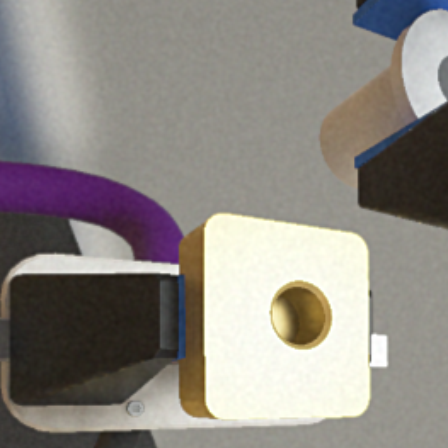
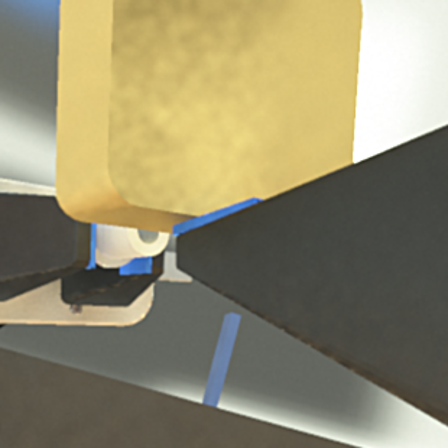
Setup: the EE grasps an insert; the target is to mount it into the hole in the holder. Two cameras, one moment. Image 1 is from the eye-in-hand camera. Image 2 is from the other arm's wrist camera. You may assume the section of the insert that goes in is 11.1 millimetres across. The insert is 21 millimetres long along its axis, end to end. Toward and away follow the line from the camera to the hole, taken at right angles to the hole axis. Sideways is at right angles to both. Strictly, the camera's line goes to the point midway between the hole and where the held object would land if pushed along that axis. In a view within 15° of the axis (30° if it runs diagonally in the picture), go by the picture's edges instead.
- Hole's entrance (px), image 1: [302, 315]
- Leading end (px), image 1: [356, 146]
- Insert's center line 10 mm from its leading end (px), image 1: [400, 119]
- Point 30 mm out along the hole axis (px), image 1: [387, 294]
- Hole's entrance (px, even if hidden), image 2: [191, 101]
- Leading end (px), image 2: [148, 231]
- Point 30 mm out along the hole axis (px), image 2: [105, 146]
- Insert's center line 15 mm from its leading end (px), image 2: [119, 237]
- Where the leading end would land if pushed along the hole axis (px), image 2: [271, 208]
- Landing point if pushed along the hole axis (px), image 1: [237, 221]
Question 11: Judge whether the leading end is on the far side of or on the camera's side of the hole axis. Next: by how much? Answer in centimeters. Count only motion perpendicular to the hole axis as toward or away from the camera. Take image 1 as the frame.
0.46 cm to the camera's side
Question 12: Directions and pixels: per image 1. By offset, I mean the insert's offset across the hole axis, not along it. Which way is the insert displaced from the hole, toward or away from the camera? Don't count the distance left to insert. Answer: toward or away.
toward
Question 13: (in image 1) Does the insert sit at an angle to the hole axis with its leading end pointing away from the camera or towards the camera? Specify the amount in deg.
0°
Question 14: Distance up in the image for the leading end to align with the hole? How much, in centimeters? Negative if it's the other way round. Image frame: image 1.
-2.11
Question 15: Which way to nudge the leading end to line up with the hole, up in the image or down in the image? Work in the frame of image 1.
Down
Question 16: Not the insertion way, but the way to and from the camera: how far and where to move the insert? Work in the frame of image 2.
10.0 mm closer to the camera
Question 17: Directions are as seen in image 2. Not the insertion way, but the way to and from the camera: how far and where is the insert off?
10.0 mm too far from the camera
